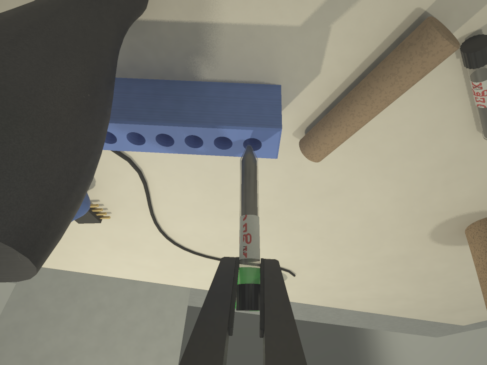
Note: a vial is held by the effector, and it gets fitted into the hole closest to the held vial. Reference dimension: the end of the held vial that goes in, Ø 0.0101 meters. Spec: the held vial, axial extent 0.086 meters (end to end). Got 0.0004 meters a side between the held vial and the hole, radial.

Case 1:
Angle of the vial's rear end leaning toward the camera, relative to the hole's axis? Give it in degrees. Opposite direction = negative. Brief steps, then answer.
If it were straight, the vial would be seen about 47° from end-on
It's seen about 59° from end-on
Its rear end leans 59 - 47 = 12° away from the camera, so its tip points toward the camera
Final answer: -12
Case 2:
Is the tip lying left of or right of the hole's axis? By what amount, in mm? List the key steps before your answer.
Tip at (249,145), hole at (252,144)
Gap along the axis ≈ 1.5 mm
Pushed straight in, it lands at (249,144)
Its miss has a component of 3.3 px left
Scale that way ≈ 1.75 px/mm
Offset = 3.3 / 1.75 = 1.9 mm
Final answer: Left, 1.9 mm
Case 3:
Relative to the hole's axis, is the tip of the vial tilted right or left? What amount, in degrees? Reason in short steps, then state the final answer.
Tip at (249,145)
50 mm back along its center line: (249,232)
If it were straight, that would be at (243,224)
The difference has a component of 6.1 px right
At about 2.07 px/mm, that's 6.1 / 2.07 = 2.9 mm
Its rear end leans asin(2.9 / 50) = 3° that way, so its tip points left
Final answer: Left, 3°
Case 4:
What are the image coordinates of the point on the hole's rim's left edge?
(242,144)
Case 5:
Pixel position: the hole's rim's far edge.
(252,151)
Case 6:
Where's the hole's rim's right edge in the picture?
(261,145)
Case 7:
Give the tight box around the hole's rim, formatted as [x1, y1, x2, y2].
[243, 138, 261, 151]
